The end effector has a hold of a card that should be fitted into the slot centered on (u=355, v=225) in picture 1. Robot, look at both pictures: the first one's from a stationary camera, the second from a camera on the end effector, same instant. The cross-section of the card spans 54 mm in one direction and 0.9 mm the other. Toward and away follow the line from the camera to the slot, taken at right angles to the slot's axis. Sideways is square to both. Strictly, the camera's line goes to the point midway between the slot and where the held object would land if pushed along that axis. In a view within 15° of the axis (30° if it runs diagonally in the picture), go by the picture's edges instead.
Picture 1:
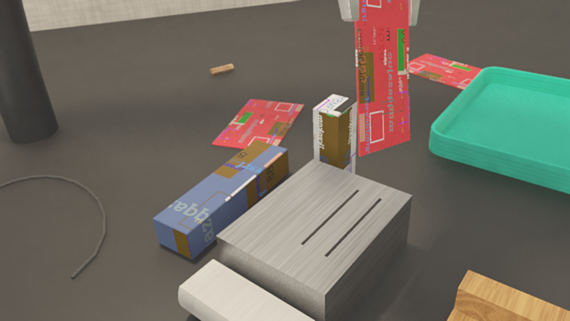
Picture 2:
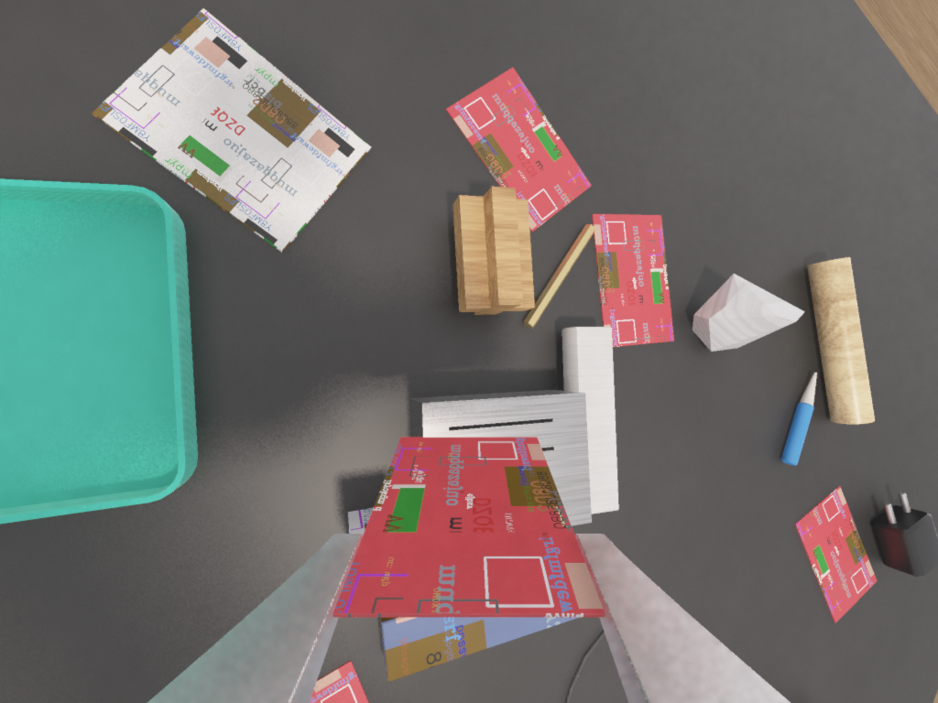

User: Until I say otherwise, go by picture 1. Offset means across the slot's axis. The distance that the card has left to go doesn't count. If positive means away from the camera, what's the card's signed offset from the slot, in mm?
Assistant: +24.4 mm
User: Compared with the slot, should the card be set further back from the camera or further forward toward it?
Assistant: Further forward
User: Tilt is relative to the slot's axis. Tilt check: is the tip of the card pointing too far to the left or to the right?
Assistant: right
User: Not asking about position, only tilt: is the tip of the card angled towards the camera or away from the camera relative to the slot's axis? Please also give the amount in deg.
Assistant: 22° towards
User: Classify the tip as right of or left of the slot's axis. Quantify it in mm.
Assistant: 13.7 mm right
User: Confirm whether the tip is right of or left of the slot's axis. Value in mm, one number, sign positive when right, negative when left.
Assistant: +13.7
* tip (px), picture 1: (386, 147)
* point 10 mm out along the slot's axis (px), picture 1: (355, 210)
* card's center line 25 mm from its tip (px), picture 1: (385, 99)
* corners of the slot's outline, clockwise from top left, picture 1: (378, 198), (381, 199), (327, 256), (324, 255)
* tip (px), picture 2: (468, 437)
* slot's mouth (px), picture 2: (502, 424)
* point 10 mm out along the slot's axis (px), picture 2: (510, 426)
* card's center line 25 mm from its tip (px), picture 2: (468, 468)
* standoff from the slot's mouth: 33.4 mm
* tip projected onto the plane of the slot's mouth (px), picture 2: (447, 427)
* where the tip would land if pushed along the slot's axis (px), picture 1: (382, 198)
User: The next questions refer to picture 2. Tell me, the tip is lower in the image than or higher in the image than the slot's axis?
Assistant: lower
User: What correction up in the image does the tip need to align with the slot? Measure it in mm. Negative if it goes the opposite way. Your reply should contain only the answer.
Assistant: +10.8
